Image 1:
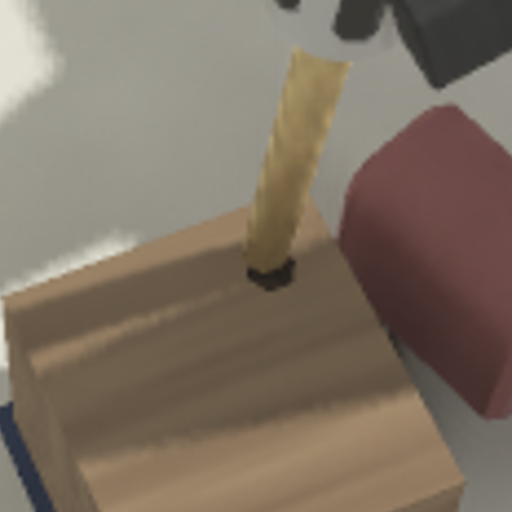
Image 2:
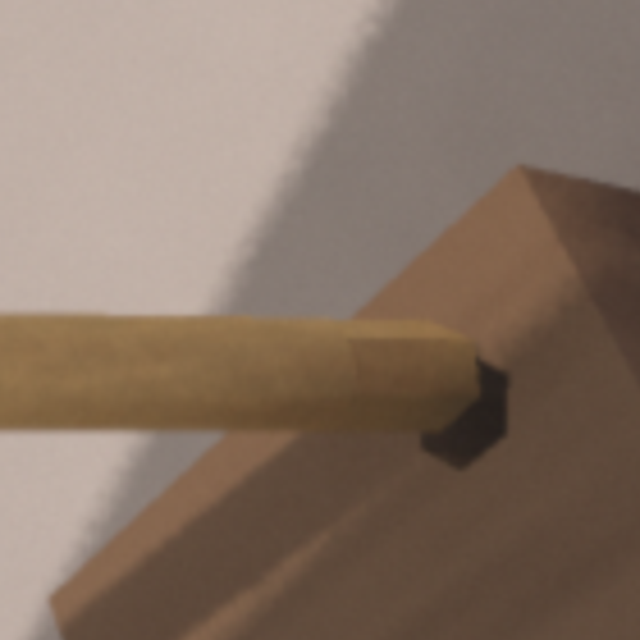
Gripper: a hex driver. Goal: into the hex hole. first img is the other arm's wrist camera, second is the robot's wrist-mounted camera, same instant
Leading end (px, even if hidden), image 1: (264, 252)
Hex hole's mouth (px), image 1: (271, 269)
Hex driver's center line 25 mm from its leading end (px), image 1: (284, 185)
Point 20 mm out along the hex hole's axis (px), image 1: (278, 193)
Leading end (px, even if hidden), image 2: (439, 375)
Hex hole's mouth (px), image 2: (463, 411)
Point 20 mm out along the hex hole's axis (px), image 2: (174, 355)
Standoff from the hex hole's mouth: 0.001 m
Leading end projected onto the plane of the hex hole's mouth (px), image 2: (448, 377)
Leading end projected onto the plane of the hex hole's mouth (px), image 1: (264, 254)

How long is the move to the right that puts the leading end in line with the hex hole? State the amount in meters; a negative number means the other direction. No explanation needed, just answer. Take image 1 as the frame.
0.001

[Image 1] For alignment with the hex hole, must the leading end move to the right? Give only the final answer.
Yes

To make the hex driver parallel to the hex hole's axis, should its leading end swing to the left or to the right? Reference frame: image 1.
Right

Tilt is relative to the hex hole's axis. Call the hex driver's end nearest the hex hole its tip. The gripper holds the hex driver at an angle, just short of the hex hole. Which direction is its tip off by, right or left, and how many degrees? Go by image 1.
Left, 4 degrees

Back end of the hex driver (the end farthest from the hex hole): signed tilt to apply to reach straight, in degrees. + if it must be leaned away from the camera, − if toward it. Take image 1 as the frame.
10°

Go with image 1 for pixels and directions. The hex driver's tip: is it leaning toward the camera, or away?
away

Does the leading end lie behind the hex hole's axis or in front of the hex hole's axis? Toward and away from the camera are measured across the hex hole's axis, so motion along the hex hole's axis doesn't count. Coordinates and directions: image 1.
Behind

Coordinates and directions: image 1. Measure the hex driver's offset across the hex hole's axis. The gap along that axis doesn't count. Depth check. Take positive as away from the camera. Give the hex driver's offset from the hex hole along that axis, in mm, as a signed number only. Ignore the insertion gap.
+2

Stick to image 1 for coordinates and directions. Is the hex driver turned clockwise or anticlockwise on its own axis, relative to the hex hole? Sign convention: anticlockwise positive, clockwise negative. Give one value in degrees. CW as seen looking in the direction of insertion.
1
